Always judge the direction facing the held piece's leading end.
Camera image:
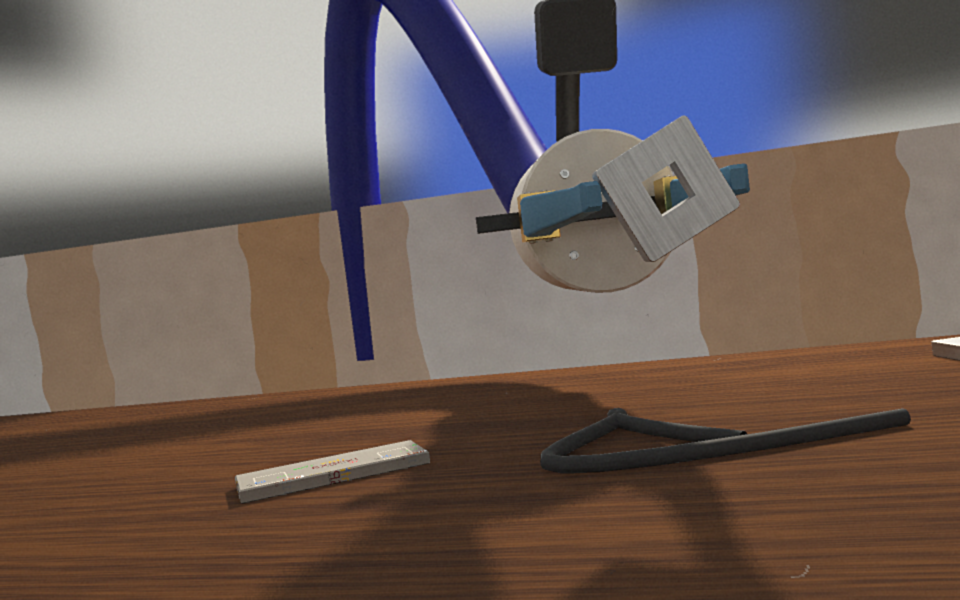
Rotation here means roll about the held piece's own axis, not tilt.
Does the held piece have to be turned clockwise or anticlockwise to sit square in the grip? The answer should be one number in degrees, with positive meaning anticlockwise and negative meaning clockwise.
-26
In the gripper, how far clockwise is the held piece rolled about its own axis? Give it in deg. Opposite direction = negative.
-26
